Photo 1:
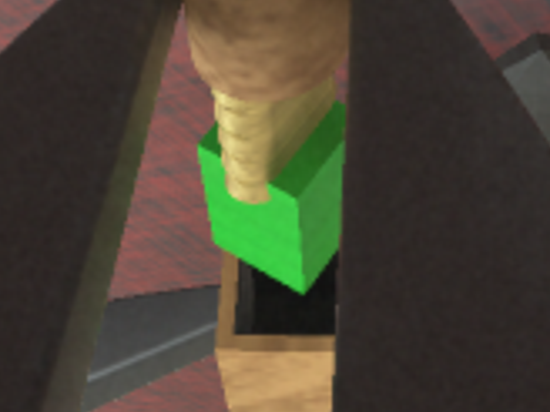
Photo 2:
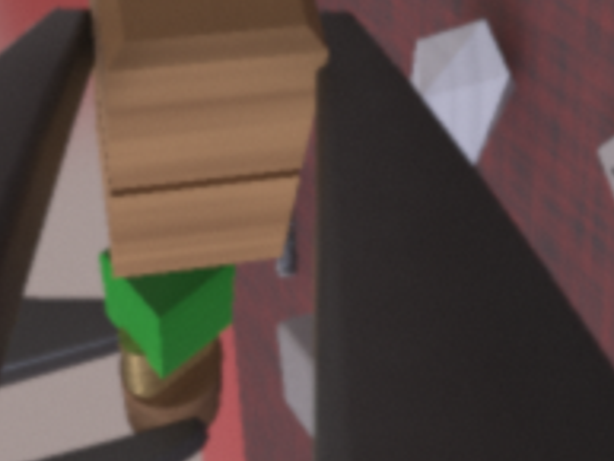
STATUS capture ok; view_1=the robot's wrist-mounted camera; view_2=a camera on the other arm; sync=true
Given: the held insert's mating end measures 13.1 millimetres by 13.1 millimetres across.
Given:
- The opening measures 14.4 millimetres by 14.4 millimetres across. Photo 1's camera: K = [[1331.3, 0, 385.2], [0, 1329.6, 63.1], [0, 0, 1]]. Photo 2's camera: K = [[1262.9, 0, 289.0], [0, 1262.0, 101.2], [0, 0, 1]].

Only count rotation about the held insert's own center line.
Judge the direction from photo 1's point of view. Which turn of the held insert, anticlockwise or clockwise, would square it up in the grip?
anticlockwise
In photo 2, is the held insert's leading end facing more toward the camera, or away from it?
toward
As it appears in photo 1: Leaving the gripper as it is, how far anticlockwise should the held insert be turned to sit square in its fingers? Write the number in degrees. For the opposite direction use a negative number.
31
